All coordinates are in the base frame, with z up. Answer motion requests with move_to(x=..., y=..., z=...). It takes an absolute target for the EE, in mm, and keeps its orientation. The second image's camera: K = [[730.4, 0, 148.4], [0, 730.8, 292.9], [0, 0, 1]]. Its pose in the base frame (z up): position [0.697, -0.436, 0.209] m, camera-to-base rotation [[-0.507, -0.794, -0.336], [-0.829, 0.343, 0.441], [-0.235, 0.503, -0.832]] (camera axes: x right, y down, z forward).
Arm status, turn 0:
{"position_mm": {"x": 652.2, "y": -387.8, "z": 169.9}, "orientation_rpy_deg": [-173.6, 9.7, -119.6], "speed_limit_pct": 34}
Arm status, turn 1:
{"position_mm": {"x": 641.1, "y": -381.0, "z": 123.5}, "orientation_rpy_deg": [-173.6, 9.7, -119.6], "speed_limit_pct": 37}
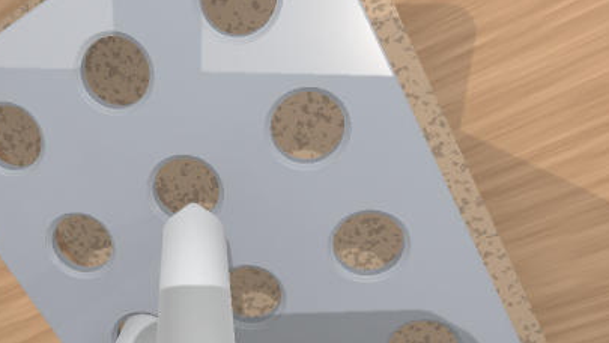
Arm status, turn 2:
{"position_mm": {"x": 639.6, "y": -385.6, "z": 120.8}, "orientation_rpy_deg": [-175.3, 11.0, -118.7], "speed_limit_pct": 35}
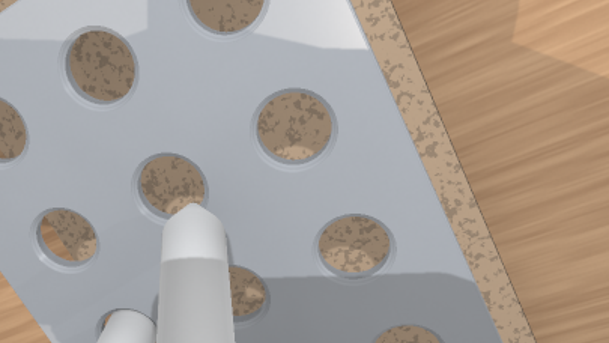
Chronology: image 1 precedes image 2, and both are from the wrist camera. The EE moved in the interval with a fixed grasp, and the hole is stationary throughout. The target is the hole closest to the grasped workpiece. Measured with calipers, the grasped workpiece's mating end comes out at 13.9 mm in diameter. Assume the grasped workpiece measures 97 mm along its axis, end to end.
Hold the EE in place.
move_to(x=639.6, y=-385.6, z=120.8)
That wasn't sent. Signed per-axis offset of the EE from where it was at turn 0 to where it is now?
{"x": -12.6, "y": 2.2, "z": -49.1}
